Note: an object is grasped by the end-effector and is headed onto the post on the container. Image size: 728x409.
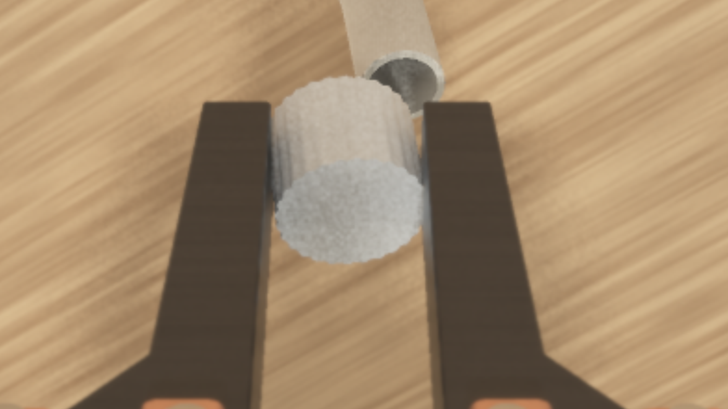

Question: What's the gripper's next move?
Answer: Swing the object's rear end 6 degrees closer to the camera, pivoting on its leading end. Shift the object 8 mm right and 3 mm farther from the camera. Then push it straight on.
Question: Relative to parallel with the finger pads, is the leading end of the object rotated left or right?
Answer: left
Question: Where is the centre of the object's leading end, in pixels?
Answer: (339, 129)
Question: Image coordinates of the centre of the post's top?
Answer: (402, 87)
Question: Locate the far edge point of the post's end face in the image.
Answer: (408, 121)
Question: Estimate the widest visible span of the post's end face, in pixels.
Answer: 87
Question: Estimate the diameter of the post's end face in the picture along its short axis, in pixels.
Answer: 69
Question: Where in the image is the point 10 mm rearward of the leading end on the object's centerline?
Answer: (349, 193)
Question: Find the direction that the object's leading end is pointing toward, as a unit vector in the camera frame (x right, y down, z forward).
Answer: [-0.11, -0.63, 0.77]
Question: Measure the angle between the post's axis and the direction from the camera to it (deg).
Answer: 37
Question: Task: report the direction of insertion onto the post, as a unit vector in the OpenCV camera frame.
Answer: [-0.11, -0.54, 0.84]
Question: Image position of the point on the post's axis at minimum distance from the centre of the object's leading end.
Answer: (413, 132)
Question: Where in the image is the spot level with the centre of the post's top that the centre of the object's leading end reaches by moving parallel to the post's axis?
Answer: (331, 84)
